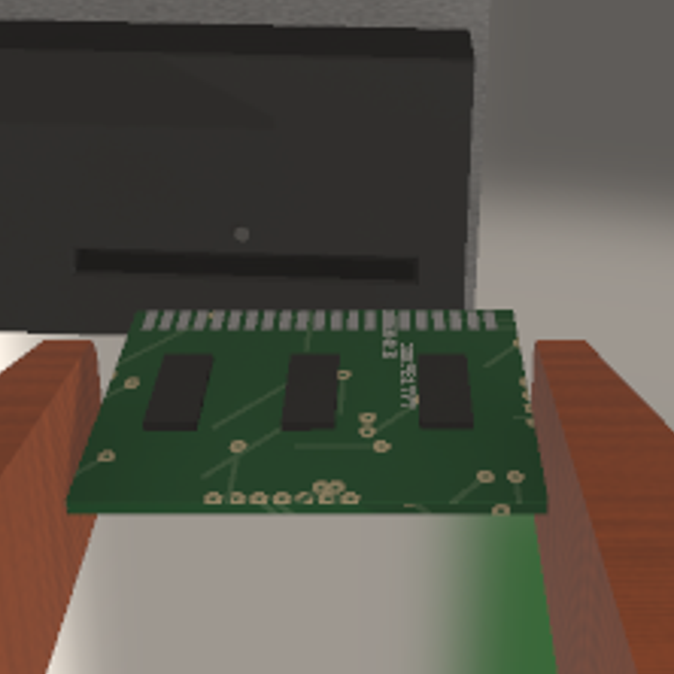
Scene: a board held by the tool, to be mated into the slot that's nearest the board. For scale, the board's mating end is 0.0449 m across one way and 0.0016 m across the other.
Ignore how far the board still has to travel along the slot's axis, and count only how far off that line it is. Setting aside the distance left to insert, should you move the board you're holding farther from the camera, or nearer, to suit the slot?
Farther

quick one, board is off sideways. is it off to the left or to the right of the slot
to the right

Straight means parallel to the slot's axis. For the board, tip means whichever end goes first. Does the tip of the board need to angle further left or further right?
Further right

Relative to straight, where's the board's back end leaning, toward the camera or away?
It's leaning away from the camera.

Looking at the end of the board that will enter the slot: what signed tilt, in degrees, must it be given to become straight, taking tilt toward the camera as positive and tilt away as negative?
-4°
